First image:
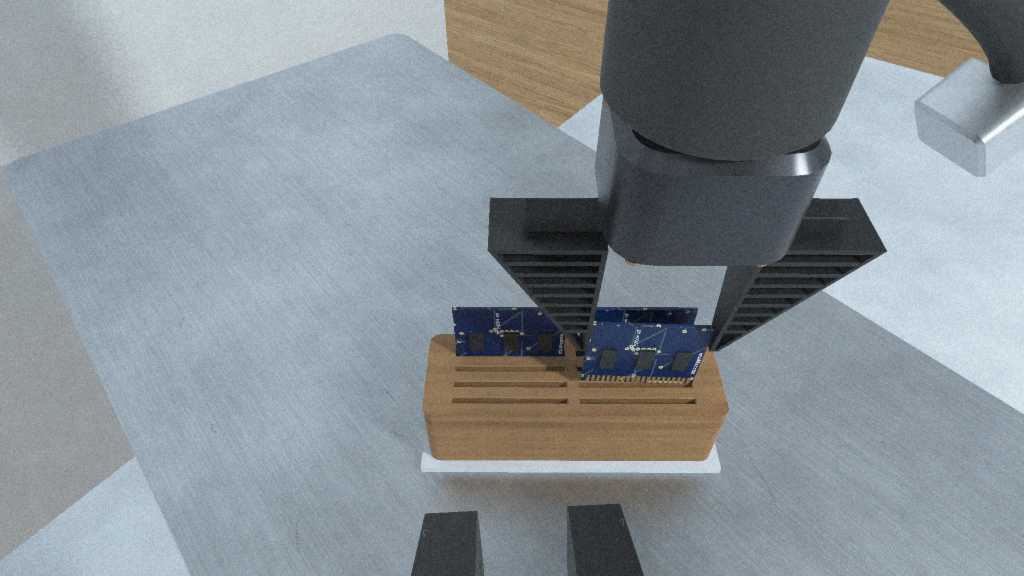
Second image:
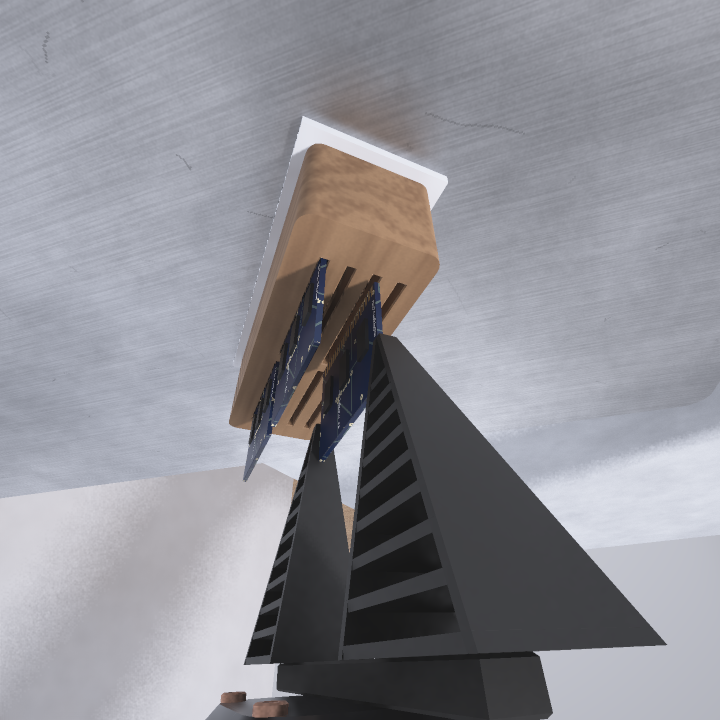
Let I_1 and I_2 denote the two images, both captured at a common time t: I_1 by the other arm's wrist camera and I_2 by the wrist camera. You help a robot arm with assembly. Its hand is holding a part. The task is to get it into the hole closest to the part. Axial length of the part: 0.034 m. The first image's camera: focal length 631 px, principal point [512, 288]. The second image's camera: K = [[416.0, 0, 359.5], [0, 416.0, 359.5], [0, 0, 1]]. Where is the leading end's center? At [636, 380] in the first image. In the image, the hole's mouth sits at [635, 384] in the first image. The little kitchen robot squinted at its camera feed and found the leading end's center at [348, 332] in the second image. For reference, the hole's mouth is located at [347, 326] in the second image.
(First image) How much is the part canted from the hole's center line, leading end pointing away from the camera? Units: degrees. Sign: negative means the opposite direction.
-1
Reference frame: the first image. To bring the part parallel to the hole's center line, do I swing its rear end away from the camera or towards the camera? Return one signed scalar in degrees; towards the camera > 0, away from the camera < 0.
1
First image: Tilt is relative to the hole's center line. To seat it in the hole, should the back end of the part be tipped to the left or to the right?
left
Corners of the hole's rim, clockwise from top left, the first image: [578, 381], [691, 382], [692, 386], [578, 386]
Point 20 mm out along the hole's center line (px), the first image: [642, 353]
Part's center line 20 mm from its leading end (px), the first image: [645, 349]
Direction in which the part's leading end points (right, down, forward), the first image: [-0.04, 0.69, 0.72]
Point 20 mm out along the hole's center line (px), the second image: [346, 377]
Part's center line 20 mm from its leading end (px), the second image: [347, 383]
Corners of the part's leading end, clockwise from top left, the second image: [373, 282], [379, 283], [327, 372], [323, 371]
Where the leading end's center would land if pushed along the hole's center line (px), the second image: [348, 326]
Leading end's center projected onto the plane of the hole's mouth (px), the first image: [635, 384]
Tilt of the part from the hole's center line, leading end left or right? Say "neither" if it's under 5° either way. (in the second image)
neither
